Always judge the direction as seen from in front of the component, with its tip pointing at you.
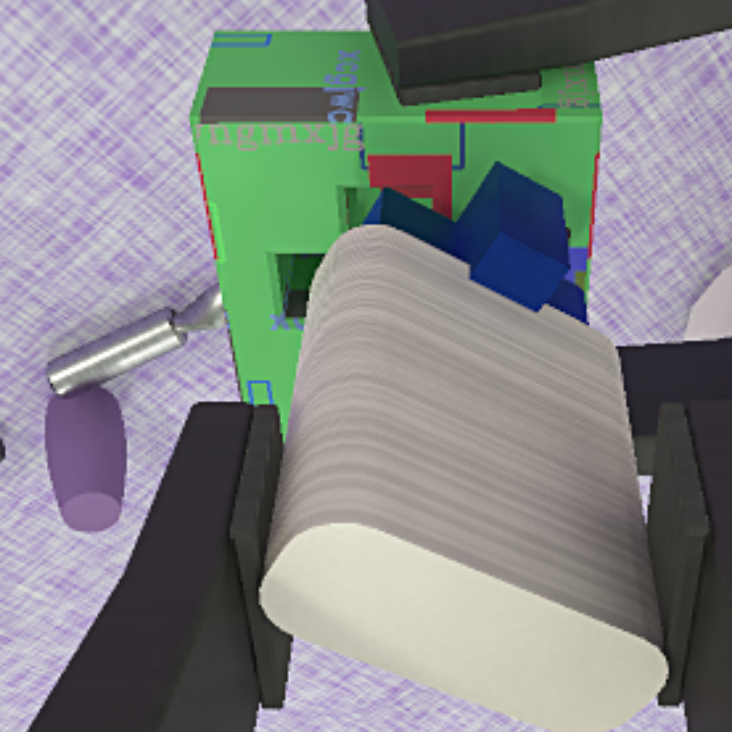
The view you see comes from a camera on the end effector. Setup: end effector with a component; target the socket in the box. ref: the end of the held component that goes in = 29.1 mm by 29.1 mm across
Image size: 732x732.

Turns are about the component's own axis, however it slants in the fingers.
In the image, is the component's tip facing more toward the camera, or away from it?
Away

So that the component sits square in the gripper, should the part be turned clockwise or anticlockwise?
Clockwise
